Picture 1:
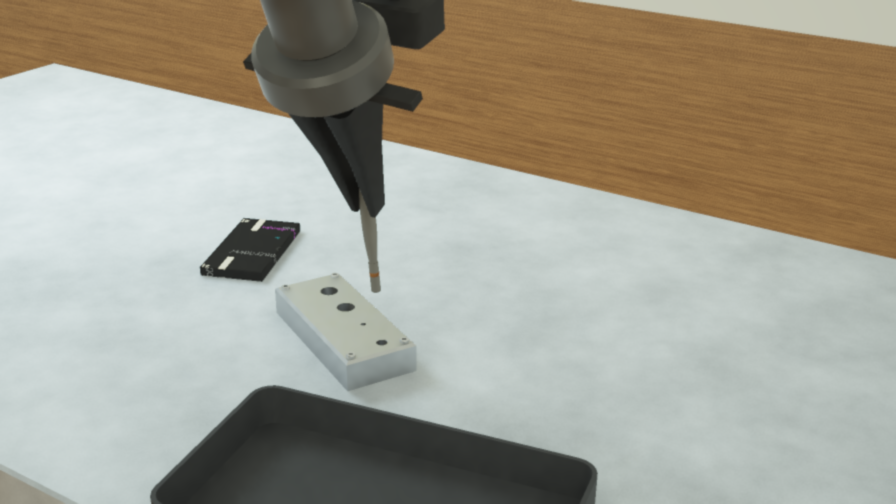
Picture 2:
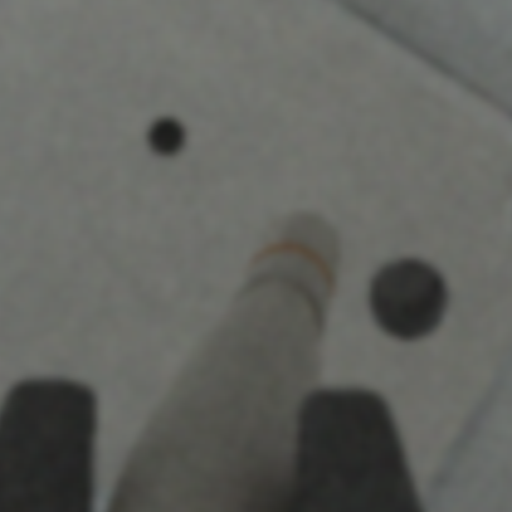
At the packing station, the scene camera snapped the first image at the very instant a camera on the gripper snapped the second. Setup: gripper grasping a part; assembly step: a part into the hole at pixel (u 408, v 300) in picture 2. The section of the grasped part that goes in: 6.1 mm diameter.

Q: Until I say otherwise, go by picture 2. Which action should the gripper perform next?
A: Tilt the part's back end 4 degrees right and 2 degrees toward the top of the picture, pivoting on its tip. Shift the part 8.8 mm right and 9.3 mm toward the bottom of the picture. Then guide it straight in.
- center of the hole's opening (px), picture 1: (381, 342)
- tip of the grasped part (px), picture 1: (376, 290)
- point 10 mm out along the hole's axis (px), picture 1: (381, 327)
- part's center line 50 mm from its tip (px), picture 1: (368, 214)
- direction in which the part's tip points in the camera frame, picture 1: [0.07, 0.89, 0.44]
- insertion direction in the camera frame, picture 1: [-0.01, 0.90, 0.44]
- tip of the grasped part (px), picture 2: (301, 251)
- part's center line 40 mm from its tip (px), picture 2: (237, 429)
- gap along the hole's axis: 28.7 mm
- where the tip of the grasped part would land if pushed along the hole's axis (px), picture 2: (307, 189)
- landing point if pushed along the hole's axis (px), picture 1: (377, 332)

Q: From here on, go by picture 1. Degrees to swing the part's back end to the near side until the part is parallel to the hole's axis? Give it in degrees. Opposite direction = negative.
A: 0

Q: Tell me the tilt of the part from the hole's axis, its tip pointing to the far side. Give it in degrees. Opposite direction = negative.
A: 0
